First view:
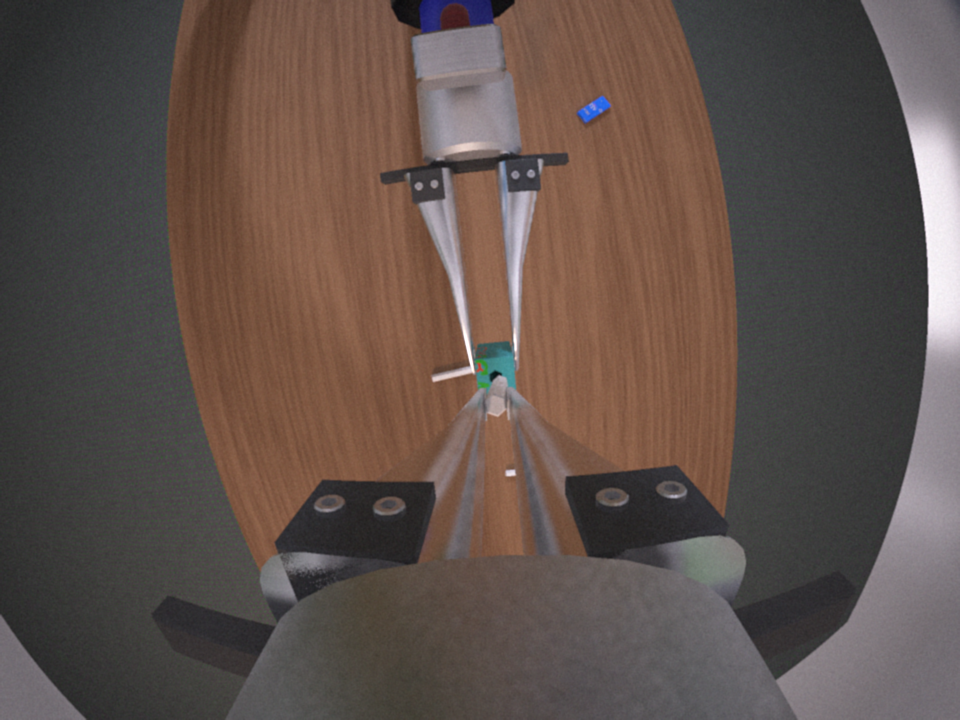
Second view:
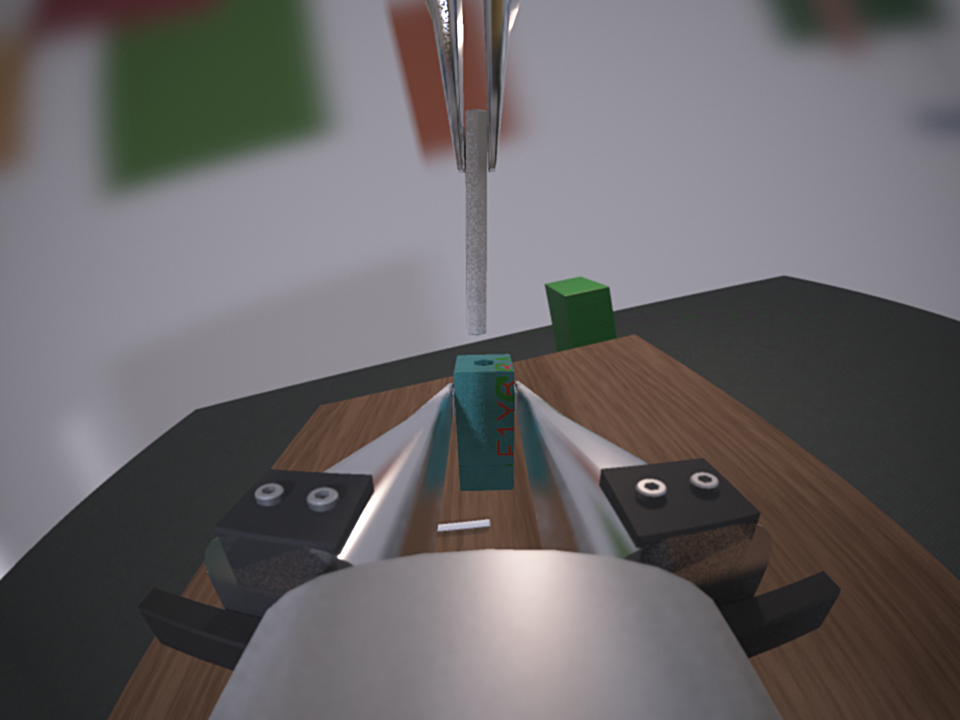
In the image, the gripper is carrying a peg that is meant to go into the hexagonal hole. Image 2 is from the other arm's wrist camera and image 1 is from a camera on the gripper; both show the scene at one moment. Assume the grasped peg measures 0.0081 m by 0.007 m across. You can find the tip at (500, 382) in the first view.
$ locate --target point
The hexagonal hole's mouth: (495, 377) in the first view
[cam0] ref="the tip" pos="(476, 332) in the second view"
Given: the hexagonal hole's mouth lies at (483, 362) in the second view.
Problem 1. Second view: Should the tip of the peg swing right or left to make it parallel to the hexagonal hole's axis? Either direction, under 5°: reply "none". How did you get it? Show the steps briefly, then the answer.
Tip at (476, 332)
50 mm back along its center line: (476, 196)
If it were straight, that would be at (472, 197)
The difference has a component of 3.8 px right
At about 2.87 px/mm, that's 3.8 / 2.87 = 1.3 mm
Its rear end leans asin(1.3 / 50) = 1° that way, so its tip points left
Answer: none
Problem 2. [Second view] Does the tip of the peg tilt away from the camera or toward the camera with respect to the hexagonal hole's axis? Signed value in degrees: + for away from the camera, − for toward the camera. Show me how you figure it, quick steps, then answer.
If it were straight, the peg would be seen about 78° from end-on
It's seen about 67° from end-on
Its rear end leans 78 - 67 = 11° toward the camera, so its tip points away from the camera
Answer: 11
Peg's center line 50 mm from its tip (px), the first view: (498, 394)
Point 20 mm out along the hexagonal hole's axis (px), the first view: (496, 387)
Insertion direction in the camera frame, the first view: [0.03, -0.21, 0.98]
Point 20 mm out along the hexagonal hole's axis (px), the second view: (482, 310)
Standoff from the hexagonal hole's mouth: 12.0 mm
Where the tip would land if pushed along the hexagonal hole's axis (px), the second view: (477, 362)
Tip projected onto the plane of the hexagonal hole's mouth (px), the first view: (500, 377)
